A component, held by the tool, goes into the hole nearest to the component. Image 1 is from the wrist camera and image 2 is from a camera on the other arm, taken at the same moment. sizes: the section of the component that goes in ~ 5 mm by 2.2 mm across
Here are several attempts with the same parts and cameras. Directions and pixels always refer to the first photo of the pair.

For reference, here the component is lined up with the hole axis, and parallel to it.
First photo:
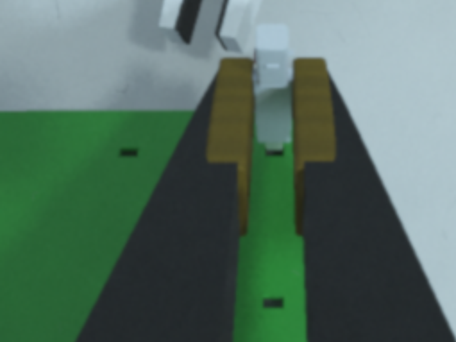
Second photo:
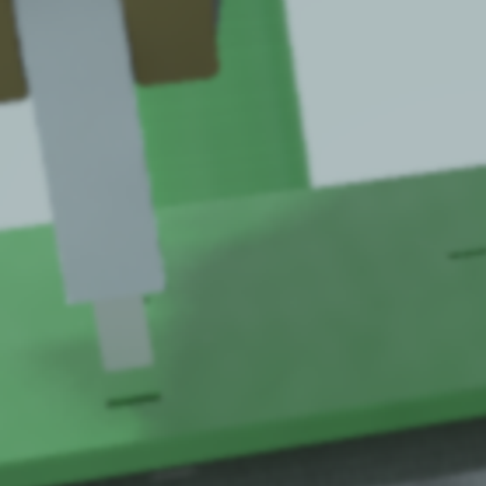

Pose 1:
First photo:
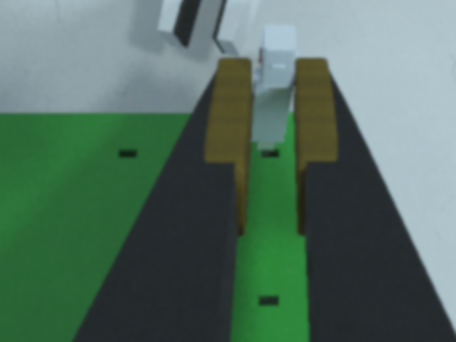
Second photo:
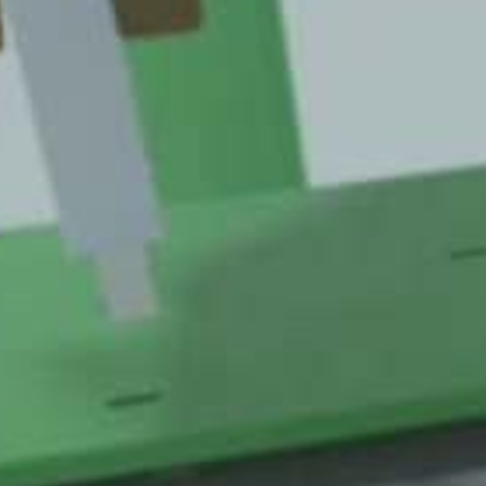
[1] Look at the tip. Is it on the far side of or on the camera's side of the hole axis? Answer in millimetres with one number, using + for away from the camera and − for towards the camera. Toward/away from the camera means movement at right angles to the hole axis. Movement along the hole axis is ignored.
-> -1.3

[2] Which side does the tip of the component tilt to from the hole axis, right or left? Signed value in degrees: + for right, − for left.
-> -4
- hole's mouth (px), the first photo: (270, 152)
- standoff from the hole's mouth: 8.6 mm

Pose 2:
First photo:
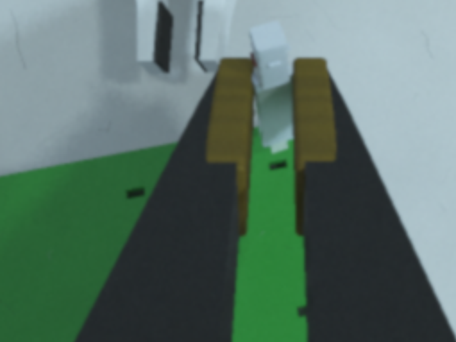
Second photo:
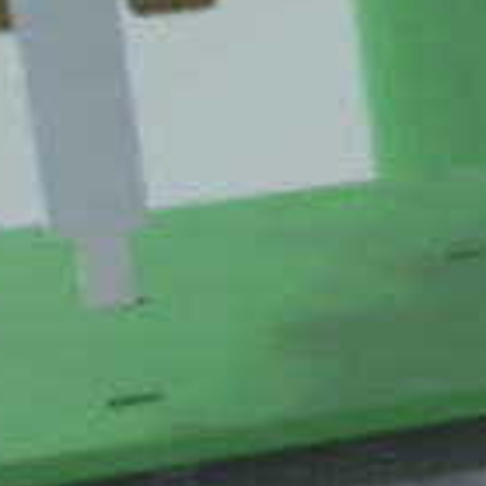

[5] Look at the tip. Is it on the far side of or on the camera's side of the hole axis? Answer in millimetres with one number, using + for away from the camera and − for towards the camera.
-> 1.3

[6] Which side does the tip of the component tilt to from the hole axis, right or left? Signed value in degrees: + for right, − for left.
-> 1
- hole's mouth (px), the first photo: (277, 164)
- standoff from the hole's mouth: 10.8 mm

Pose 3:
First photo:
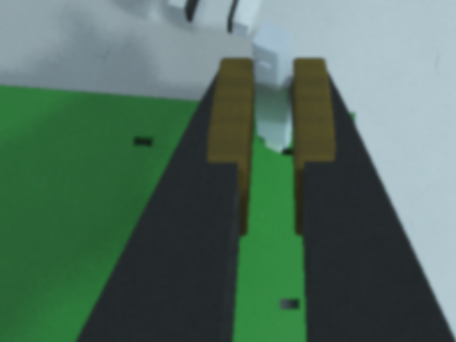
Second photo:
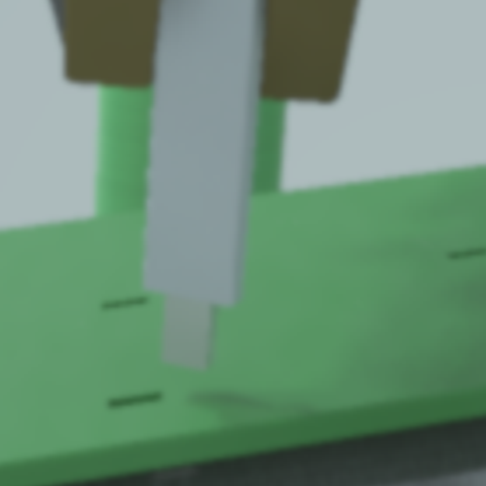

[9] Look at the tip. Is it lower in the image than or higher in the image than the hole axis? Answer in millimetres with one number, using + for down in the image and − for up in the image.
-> -0.1

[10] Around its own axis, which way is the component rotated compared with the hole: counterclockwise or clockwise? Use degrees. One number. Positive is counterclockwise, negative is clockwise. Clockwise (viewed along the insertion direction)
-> -27

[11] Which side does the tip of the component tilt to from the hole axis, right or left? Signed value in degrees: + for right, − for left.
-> 12
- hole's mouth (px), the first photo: (290, 150)
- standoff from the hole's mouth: 3.1 mm

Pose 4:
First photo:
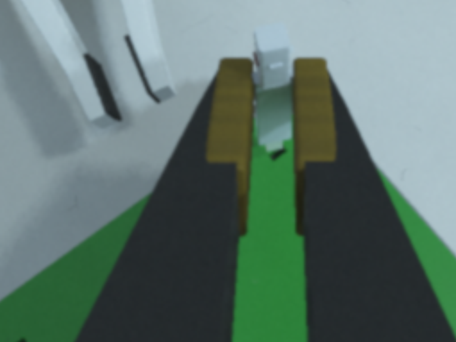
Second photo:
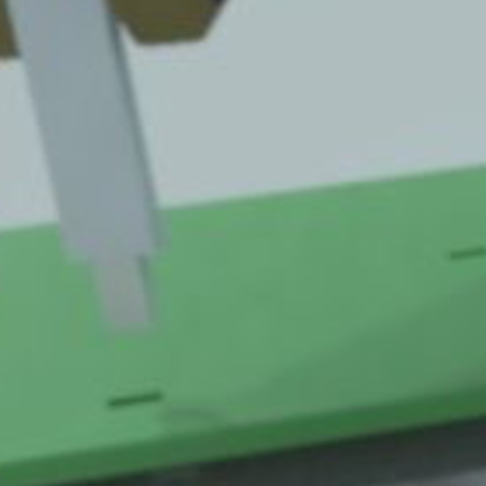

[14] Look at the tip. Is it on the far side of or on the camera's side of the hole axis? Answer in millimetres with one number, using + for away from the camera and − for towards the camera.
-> -0.9

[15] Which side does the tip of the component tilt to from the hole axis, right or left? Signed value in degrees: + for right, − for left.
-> -2
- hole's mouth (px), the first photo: (277, 152)
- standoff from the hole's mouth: 7.7 mm

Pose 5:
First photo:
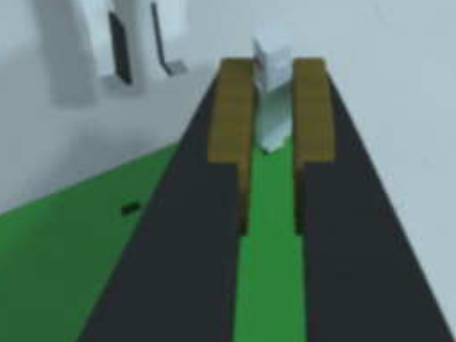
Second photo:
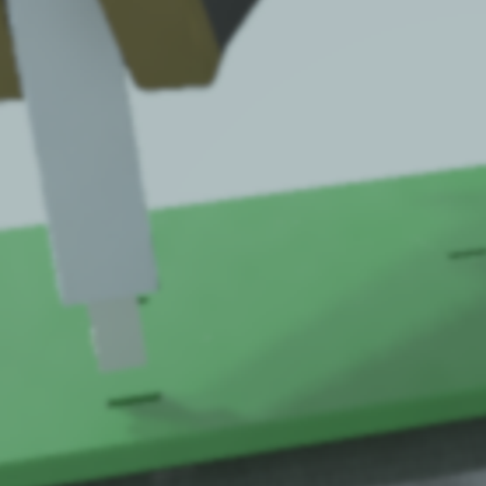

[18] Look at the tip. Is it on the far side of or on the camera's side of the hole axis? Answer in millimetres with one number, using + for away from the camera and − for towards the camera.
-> -1.0

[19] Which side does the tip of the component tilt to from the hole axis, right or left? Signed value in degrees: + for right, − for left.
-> 0
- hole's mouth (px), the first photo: (270, 148)
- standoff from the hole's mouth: 3.4 mm
